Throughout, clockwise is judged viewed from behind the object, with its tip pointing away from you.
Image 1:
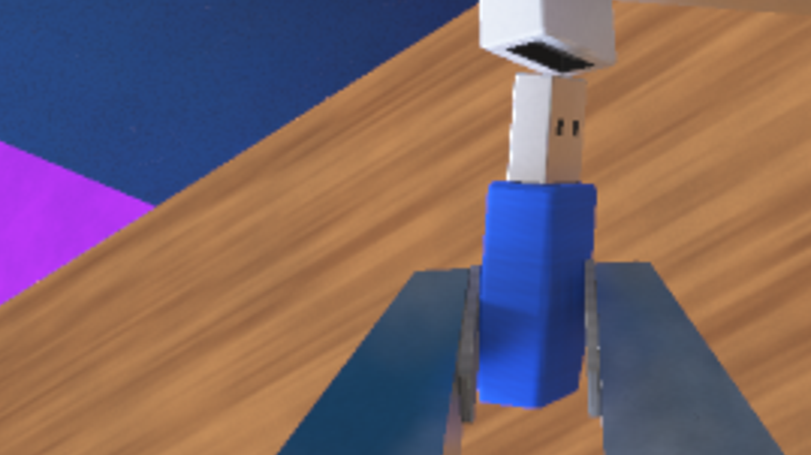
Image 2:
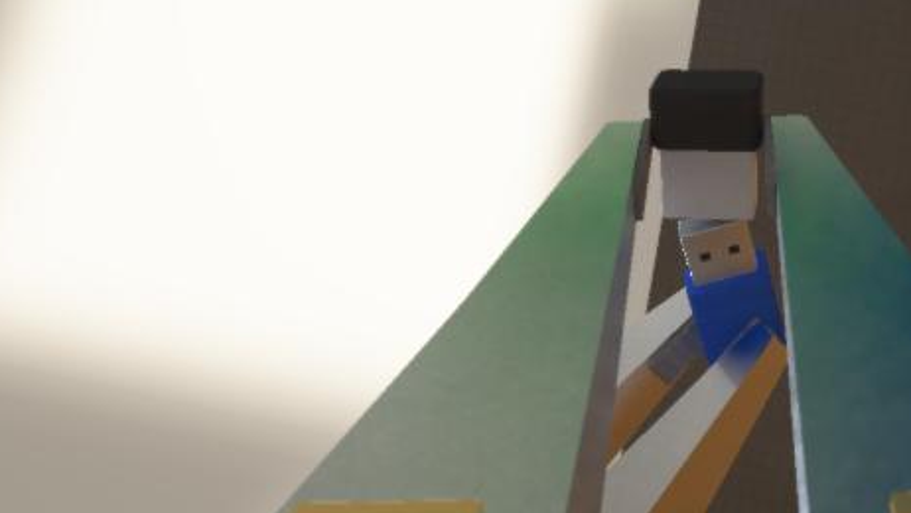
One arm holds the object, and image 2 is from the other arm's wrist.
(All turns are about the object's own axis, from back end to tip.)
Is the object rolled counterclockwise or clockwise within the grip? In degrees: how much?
counterclockwise, 19°

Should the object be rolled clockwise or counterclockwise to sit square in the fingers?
clockwise

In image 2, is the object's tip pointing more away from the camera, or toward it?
toward
